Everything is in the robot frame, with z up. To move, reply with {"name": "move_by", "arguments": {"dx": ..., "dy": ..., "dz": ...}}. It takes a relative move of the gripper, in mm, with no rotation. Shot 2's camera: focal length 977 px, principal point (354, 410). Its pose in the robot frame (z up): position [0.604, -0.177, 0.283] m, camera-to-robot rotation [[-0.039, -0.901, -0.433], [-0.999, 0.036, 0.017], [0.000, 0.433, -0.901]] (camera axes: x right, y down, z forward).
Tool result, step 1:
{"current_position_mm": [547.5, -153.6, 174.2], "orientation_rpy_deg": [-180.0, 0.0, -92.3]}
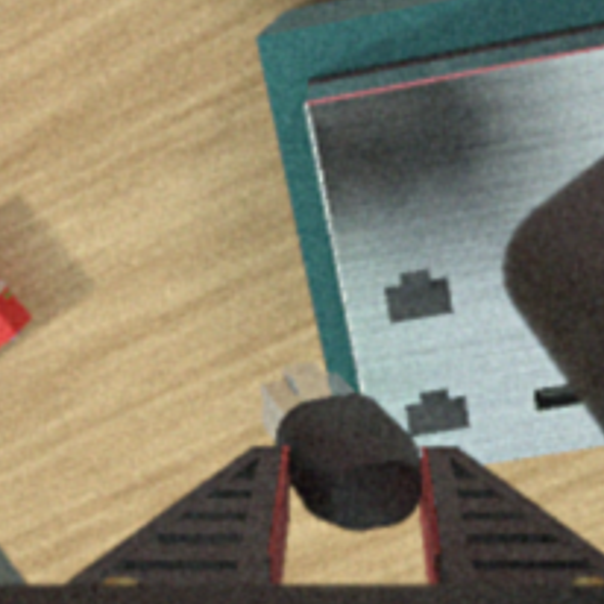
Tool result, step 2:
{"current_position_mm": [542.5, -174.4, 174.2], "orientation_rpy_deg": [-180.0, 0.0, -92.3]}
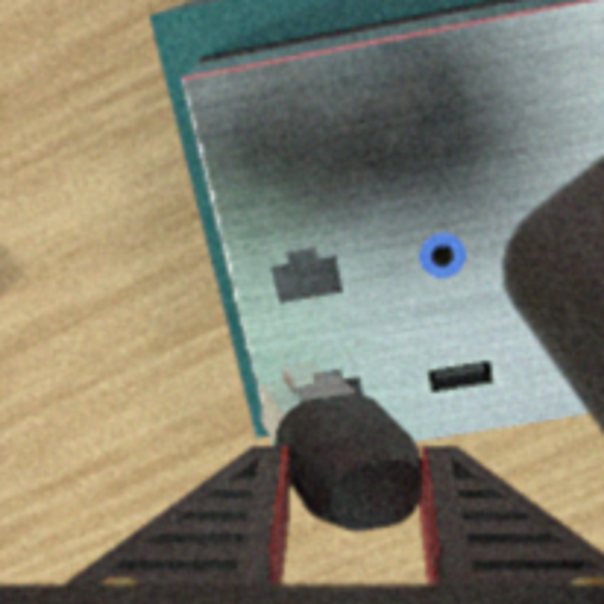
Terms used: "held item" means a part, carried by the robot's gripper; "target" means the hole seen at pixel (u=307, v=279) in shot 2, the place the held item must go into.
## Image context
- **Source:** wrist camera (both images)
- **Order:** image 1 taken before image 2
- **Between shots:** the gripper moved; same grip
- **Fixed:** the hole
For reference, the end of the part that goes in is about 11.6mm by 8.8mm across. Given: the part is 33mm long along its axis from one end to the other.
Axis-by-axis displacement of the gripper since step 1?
[-5.0, -20.8, 0.0]
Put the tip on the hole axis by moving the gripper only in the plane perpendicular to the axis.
{"name": "move_by", "arguments": {"dx": 4.3, "dy": 0.5, "dz": 0.0}}
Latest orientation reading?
[-180.0, 0.0, -92.3]
